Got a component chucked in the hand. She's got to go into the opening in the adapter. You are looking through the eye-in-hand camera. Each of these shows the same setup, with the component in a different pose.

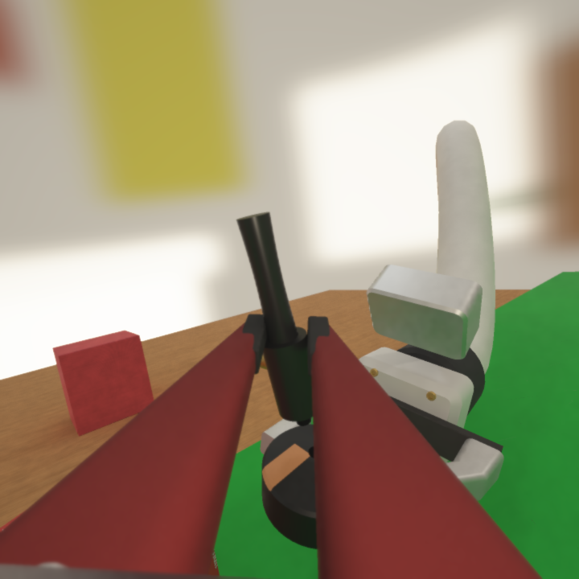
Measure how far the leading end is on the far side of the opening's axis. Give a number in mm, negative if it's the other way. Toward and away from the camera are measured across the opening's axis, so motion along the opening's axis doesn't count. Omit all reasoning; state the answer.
3.0

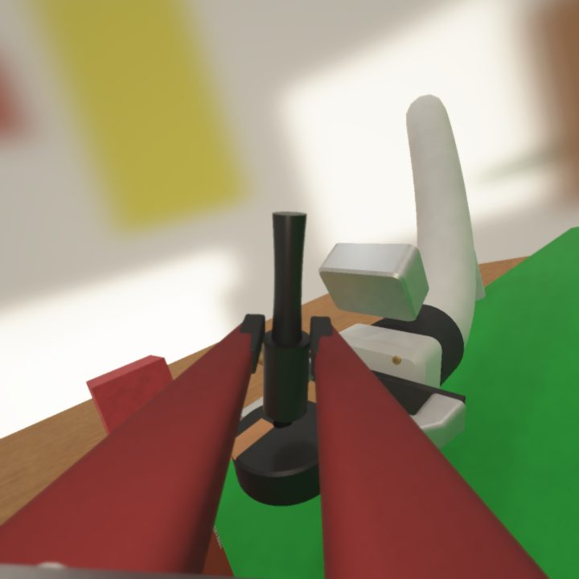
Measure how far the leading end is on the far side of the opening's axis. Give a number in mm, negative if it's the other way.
-10.3

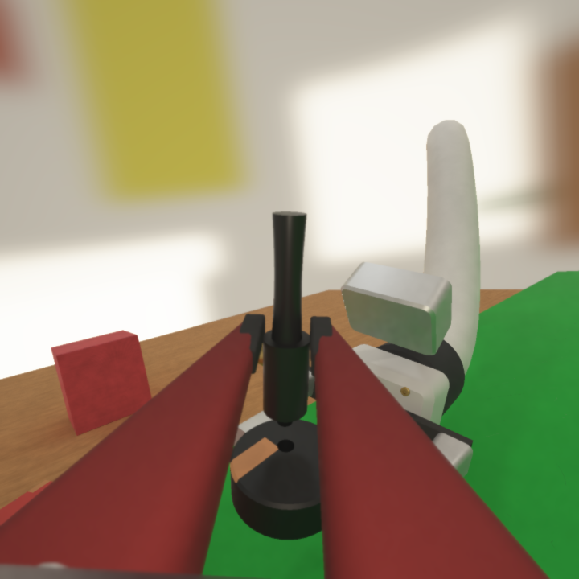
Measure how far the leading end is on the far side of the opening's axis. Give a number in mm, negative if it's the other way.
1.3

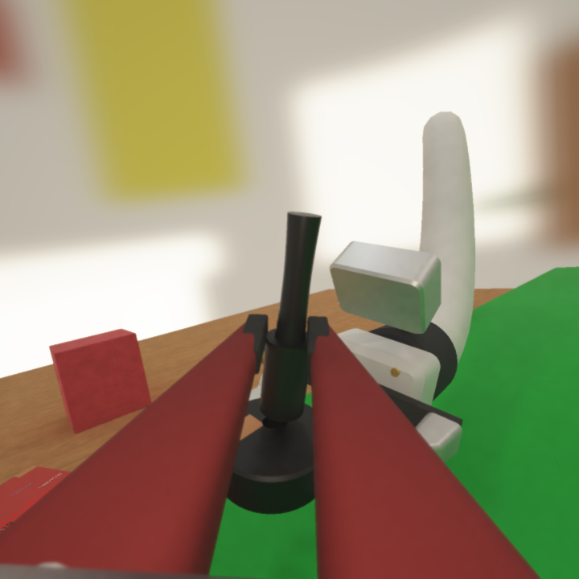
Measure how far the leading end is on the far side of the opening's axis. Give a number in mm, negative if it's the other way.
-0.2

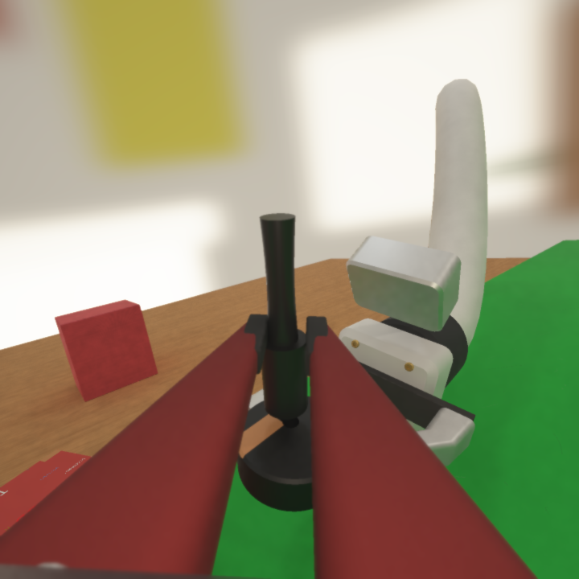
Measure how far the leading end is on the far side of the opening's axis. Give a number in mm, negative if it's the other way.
0.2

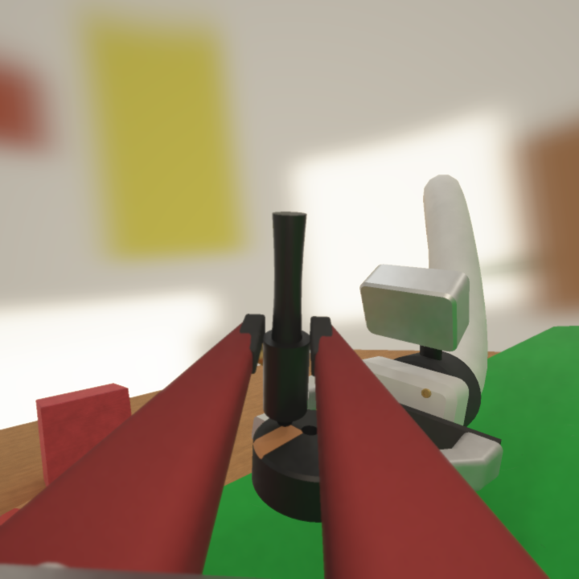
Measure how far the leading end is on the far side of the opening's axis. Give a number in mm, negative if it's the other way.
3.7

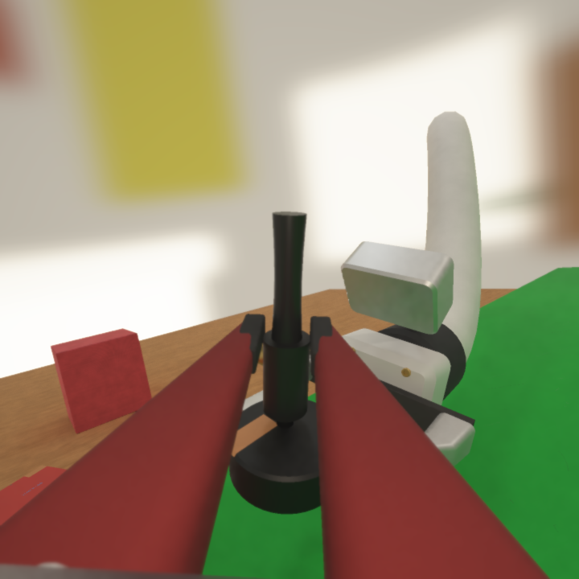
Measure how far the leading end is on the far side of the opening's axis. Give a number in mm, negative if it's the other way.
0.0

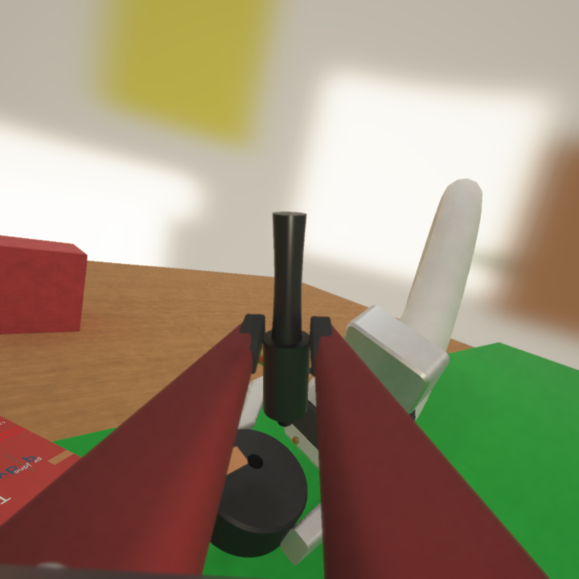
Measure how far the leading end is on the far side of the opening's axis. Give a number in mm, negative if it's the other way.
4.4
